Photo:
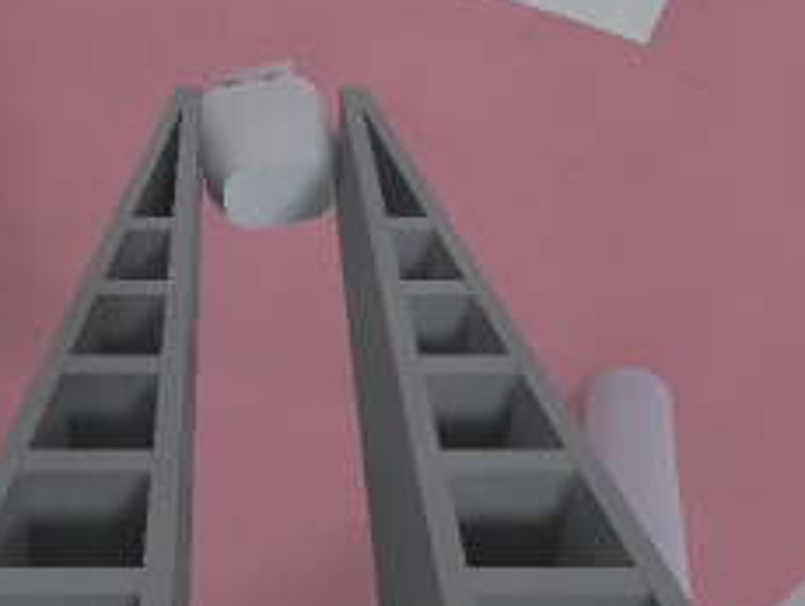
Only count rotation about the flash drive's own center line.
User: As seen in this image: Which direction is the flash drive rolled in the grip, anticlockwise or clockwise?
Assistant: Anticlockwise
